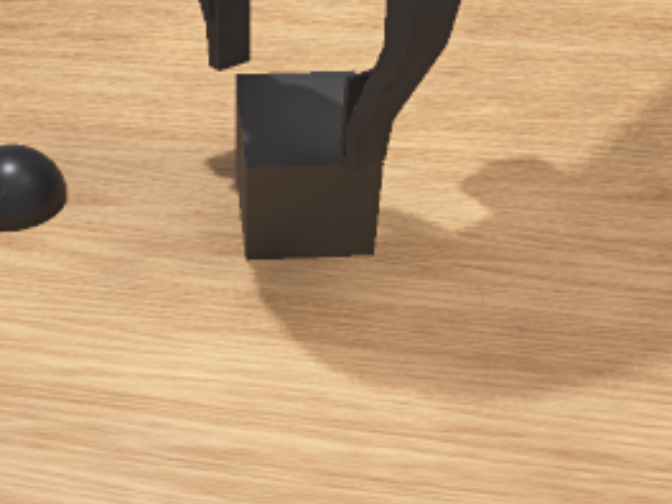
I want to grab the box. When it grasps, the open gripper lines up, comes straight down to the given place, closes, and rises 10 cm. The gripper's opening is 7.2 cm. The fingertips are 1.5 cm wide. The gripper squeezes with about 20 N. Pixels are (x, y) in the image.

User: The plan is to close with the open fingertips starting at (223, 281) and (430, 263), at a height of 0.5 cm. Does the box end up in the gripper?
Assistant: No
